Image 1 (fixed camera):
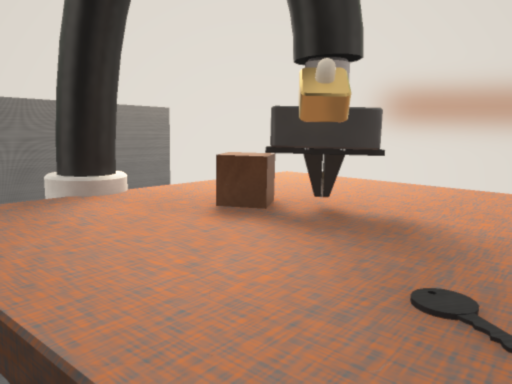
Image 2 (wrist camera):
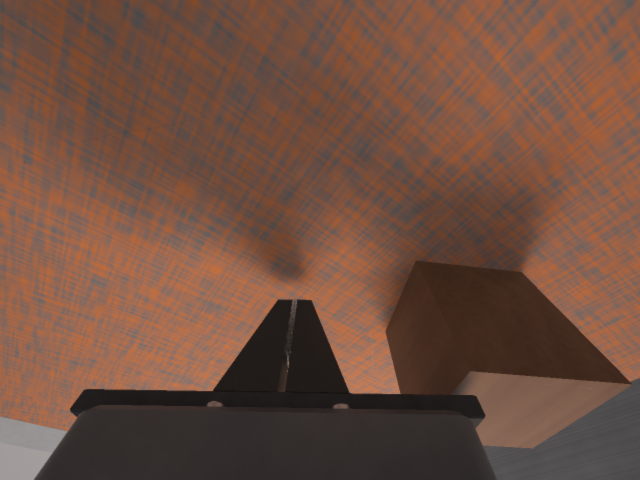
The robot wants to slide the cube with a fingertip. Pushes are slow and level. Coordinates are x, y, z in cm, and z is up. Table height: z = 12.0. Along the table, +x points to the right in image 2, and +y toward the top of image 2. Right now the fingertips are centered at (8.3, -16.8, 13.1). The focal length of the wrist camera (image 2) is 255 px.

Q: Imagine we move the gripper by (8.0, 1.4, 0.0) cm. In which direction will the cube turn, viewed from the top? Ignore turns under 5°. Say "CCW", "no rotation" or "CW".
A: CW

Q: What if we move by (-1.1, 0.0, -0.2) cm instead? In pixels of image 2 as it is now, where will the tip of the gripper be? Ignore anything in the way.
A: (272, 303)
